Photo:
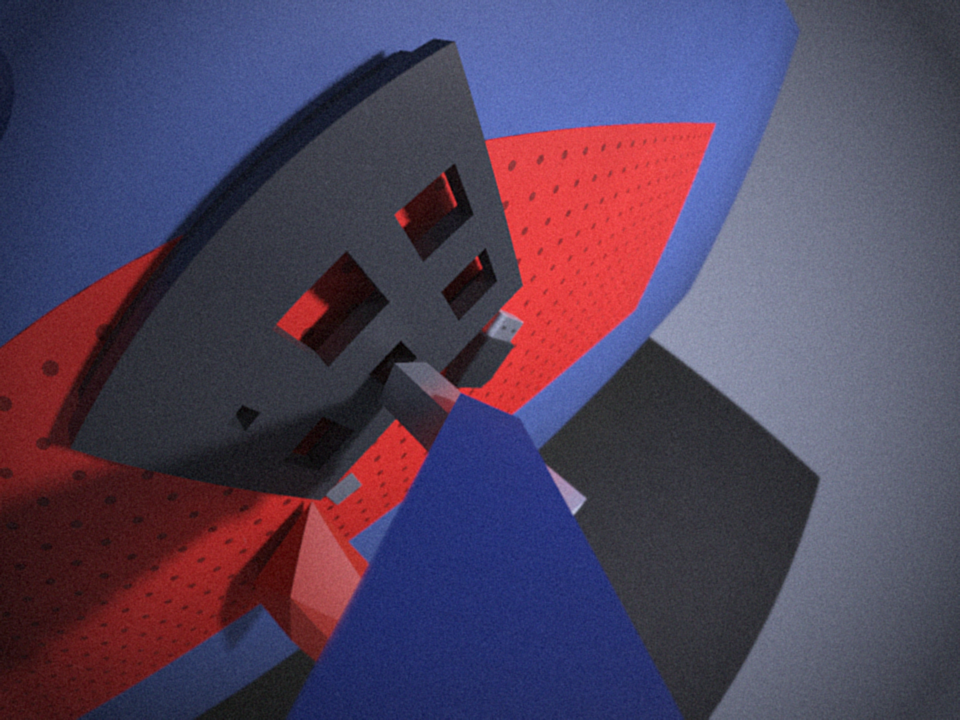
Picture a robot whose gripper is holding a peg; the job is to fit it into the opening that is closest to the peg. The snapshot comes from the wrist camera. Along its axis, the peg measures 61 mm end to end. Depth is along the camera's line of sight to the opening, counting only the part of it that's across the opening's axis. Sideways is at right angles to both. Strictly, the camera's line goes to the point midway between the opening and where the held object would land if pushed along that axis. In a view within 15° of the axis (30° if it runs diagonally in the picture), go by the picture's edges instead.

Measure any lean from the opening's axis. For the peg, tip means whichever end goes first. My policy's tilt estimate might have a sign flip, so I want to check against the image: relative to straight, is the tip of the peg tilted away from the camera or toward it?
The tip is tilted away from the camera.
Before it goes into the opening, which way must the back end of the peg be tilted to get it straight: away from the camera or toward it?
The back end must be tilted 5° away from the camera.
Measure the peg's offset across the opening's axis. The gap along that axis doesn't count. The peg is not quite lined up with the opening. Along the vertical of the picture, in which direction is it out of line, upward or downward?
Downward
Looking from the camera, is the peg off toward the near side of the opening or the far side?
Far side
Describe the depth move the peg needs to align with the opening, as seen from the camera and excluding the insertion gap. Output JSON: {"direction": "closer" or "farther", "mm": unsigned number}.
{"direction": "closer", "mm": 2.3}
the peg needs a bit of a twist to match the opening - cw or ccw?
cw
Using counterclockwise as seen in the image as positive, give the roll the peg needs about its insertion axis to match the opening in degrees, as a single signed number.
-30
